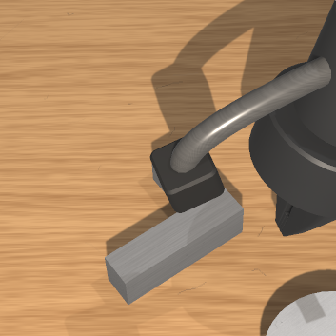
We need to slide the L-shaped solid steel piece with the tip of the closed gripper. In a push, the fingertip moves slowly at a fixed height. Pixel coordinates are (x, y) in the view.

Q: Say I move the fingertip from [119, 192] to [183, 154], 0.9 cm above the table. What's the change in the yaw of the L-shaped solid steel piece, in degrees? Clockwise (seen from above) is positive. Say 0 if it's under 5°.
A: 32
